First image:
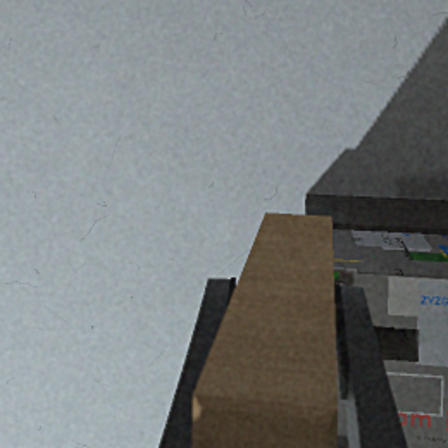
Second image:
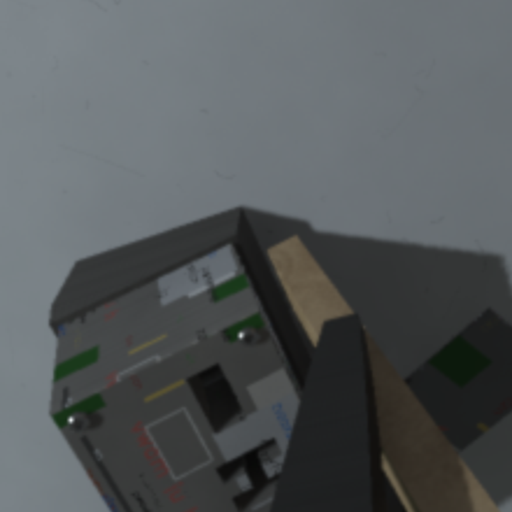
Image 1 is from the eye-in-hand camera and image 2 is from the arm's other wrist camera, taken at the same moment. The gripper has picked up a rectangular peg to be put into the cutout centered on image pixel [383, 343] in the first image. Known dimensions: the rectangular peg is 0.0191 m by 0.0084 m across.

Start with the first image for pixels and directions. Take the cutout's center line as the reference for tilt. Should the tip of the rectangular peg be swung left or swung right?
It should be swung left.

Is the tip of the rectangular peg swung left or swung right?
It's swung right.

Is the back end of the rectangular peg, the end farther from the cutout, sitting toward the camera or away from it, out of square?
Toward the camera

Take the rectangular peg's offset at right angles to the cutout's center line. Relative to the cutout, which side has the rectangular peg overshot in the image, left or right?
Left

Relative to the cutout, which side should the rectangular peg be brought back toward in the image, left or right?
Right

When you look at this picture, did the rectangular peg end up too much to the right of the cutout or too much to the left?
left

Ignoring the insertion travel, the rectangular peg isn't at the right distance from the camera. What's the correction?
Move it farther from the camera.

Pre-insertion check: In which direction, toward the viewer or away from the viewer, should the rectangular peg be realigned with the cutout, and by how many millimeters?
Away from the viewer, 39 mm

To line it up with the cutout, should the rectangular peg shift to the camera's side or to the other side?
the other side
